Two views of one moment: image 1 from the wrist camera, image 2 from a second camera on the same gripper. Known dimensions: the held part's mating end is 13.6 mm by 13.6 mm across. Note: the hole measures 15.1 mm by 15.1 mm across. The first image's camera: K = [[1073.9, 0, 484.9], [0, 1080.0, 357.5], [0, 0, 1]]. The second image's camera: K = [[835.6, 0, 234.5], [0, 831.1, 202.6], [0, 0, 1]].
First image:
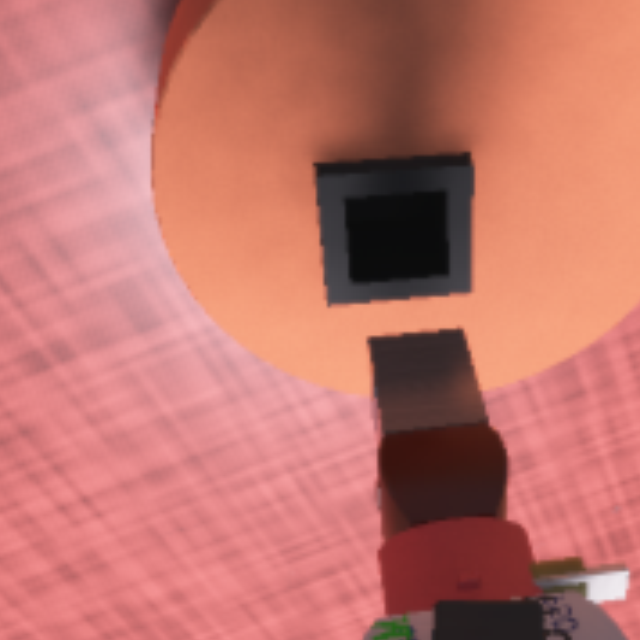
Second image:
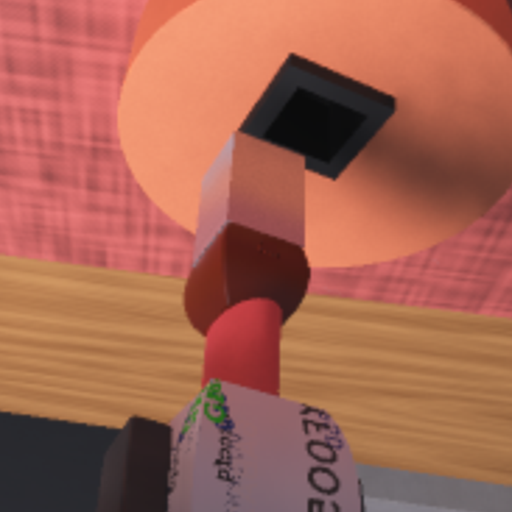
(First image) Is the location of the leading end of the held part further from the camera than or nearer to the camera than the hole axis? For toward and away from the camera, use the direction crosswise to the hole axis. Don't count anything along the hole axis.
further
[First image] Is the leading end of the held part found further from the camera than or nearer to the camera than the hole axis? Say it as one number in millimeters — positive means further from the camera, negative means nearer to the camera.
+11.8
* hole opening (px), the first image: [398, 238]
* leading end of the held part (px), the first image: [416, 368]
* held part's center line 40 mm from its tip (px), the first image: [461, 584]
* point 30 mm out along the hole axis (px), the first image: [426, 367]
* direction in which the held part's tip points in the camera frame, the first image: [-0.18, -0.61, 0.77]
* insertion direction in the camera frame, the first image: [-0.18, -0.63, 0.76]
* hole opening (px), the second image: [314, 126]
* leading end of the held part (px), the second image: [253, 165]
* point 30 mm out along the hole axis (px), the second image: [311, 248]
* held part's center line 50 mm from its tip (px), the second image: [236, 428]
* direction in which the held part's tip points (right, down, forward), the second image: [0.06, -0.76, 0.65]
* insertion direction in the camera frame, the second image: [0.08, -0.75, 0.66]
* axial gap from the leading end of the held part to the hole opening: 15.8 mm
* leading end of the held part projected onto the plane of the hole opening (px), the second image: [258, 105]
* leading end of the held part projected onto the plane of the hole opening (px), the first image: [402, 302]
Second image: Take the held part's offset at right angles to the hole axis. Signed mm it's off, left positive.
10.8 mm
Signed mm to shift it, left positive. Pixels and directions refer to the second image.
-10.8 mm
